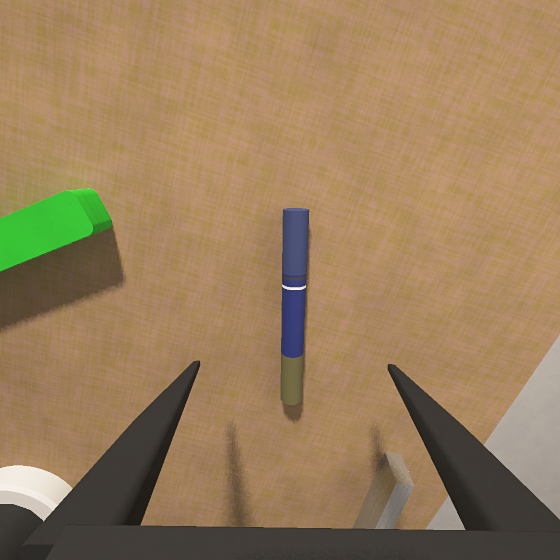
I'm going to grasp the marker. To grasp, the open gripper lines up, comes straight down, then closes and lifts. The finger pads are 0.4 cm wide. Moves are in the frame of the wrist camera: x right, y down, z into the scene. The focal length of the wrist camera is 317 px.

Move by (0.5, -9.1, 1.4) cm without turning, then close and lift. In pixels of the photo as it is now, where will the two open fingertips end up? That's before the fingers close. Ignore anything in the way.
(213, 212) and (387, 215)

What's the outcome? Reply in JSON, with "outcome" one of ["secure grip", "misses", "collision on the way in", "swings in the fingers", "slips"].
{"outcome": "secure grip"}

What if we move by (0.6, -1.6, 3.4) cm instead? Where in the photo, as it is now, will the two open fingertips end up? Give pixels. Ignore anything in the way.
(221, 326) and (379, 329)
